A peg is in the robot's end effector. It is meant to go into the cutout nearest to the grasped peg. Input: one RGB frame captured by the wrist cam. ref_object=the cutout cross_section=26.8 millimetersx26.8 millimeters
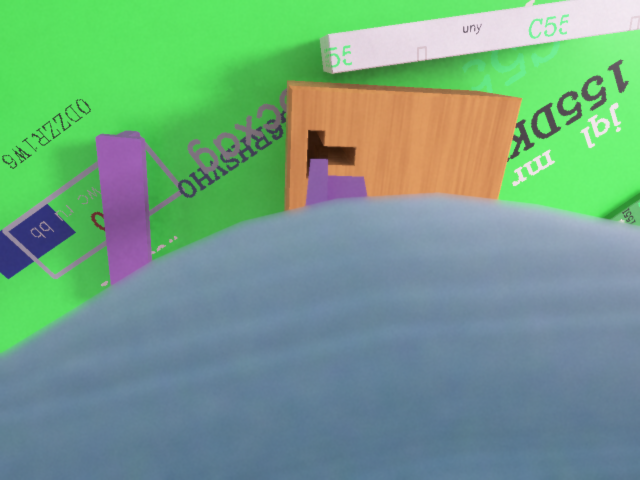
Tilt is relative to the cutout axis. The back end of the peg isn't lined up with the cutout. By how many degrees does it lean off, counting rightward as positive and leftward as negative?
-6.3°
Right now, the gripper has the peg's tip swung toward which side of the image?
Right
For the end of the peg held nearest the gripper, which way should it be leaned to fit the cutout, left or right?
right
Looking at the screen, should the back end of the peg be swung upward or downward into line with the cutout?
upward
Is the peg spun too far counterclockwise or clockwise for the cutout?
Counterclockwise
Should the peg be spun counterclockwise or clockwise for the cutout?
Clockwise
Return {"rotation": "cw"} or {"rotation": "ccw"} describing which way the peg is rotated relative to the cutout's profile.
{"rotation": "ccw"}
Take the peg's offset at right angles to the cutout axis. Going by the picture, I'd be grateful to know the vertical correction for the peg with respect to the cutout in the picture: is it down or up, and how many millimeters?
Up, 7.2 mm
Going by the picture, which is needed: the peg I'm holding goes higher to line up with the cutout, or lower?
higher
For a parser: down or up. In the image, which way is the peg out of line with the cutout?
down
